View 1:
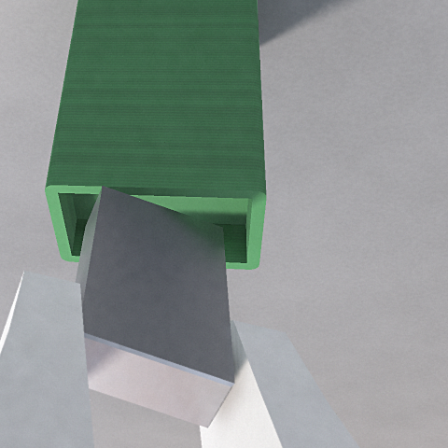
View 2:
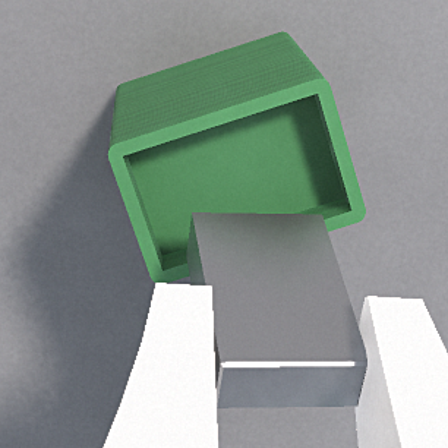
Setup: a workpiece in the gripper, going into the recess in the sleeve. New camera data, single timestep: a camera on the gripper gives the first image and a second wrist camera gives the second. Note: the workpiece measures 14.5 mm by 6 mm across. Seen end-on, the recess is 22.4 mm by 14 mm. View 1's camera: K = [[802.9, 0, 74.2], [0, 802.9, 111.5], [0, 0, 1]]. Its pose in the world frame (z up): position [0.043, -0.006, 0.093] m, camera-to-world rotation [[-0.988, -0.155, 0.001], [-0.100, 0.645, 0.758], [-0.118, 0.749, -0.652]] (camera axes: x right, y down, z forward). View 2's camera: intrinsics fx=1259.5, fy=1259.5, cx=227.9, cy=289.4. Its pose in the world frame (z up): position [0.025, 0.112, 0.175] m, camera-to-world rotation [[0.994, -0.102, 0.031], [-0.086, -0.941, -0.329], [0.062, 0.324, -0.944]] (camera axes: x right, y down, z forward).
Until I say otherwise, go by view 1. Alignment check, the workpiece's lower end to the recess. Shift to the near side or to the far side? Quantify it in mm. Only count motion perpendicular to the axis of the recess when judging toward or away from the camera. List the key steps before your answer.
View 1: leading end at (153, 225), recess at (155, 229)
View 2: leading end at (253, 233), recess at (238, 183)
Let g be the gap along the axis, d the offset away from view 1's camera, and s the offset to the right in view 1
s ≈ -0.3 mm
In view 1 it looks -0.4 mm out along the axis: 0.84 g + 0.55 d = -0.4
In view 2 it looks 5.7 mm out along the axis: 0.25 g - 0.97 d - 0.04 s = 5.7
Solving: g = 2.9 mm, d = -5.1 mm
Answer: far side, 5.1 mm
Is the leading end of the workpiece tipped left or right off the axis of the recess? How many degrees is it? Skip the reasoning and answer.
0 deg
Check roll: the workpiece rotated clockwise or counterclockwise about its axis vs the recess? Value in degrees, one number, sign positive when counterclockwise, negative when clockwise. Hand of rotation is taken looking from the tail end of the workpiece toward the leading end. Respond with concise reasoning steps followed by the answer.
Across its leading end, its midline runs from (94, 205) to (212, 245)
Matched to the recess, that would run from (90, 224) to (217, 226)
So it's rolled about 22° clockwise
Answer: -22
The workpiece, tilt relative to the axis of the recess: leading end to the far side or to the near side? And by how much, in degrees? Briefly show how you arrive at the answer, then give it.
If it were straight, the workpiece would be seen about 57° from end-on
It's seen about 35° from end-on
Its tail end leans 57 - 35 = 22° to the near side, so its leading end points to the far side
Answer: far side, 22 deg
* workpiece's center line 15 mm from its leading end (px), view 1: (148, 313)
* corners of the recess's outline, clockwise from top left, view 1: (57, 192), (252, 198), (247, 263), (71, 255)
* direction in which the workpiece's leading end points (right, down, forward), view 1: [0.12, -0.45, 0.88]
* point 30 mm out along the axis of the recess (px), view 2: (262, 266)
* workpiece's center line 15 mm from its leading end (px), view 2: (276, 324)
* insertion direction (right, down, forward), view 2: [-0.06, -0.32, 0.94]
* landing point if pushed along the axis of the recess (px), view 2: (251, 226)
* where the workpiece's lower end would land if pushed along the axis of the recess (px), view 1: (154, 204)
